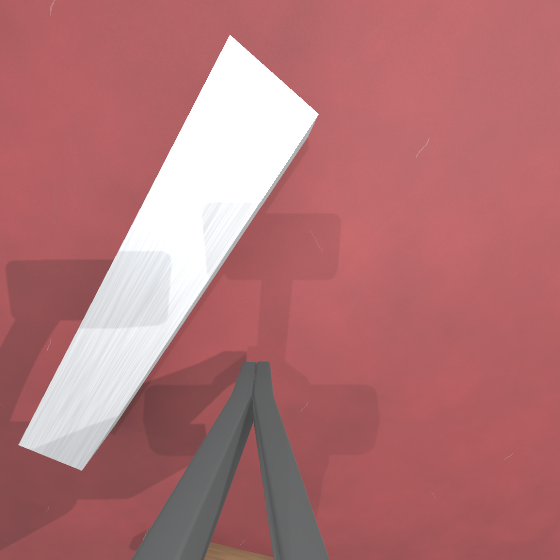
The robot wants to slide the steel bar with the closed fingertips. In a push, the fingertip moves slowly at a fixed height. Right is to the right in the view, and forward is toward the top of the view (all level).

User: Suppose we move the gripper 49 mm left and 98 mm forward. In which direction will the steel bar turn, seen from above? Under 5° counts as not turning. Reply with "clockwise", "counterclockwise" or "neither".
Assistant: counterclockwise

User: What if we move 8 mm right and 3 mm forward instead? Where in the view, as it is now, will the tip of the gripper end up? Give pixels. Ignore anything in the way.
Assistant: (272, 370)
